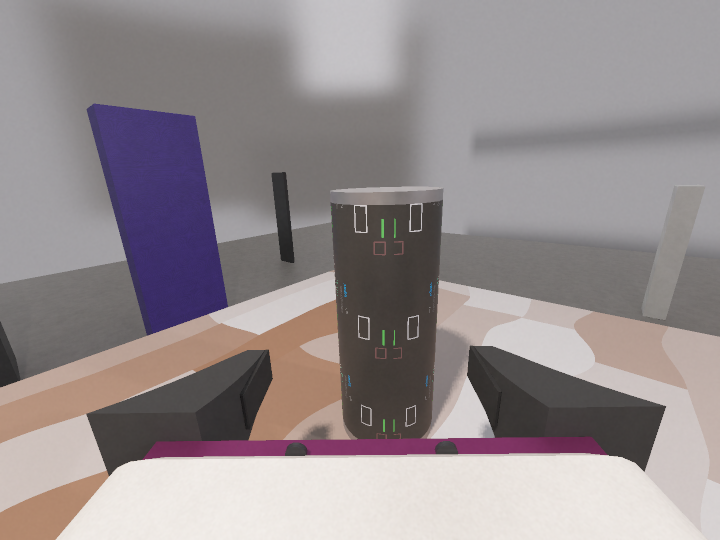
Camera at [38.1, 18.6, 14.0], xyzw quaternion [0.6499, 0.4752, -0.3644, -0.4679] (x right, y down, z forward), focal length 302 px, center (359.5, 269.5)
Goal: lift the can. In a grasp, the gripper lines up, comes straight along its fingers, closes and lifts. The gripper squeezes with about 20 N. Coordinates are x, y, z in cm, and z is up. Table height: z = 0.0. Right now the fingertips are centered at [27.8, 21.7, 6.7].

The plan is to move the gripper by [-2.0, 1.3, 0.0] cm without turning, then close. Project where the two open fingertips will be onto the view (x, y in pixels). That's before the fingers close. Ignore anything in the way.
[298, 335] and [466, 332]

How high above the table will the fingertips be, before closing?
6.7 cm

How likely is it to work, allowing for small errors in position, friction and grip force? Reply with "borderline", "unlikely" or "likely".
unlikely
